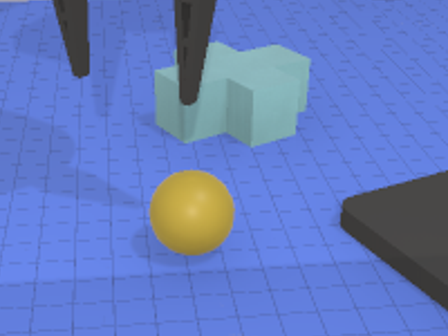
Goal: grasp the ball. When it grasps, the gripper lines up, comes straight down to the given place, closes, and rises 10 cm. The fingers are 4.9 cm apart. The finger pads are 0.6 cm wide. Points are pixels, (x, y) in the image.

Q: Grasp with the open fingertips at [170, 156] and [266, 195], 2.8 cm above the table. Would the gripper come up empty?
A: Yes
